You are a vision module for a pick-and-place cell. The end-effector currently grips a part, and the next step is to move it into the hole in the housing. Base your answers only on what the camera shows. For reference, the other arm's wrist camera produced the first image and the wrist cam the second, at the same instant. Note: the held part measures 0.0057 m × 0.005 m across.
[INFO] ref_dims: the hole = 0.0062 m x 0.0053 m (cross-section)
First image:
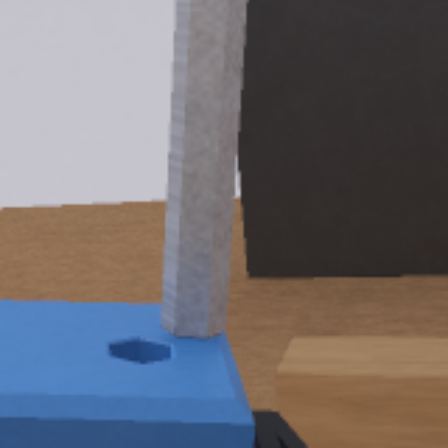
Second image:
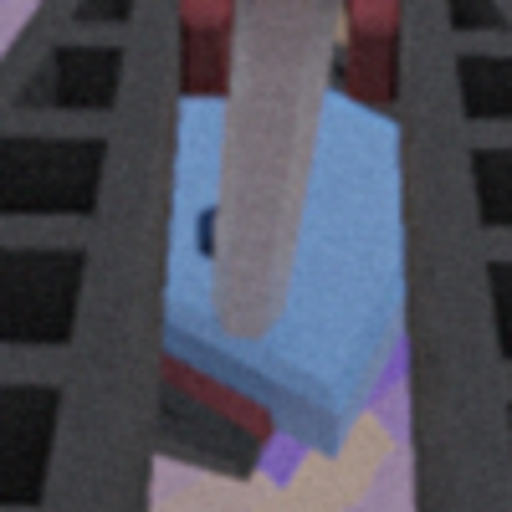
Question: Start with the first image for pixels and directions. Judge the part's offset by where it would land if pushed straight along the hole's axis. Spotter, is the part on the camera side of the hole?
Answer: No
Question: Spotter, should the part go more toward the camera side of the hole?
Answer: Yes
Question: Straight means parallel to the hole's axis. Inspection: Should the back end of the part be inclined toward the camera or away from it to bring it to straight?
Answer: The back end should be inclined 2.9° toward the camera.
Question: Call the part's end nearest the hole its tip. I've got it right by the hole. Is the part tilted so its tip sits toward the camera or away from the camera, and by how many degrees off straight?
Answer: Tip toward the camera, 2.9°
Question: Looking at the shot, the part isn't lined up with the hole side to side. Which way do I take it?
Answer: Left
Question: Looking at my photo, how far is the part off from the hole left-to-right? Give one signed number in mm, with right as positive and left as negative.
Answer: +4.4 mm
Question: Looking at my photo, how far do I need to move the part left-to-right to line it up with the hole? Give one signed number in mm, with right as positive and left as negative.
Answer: -4.4 mm
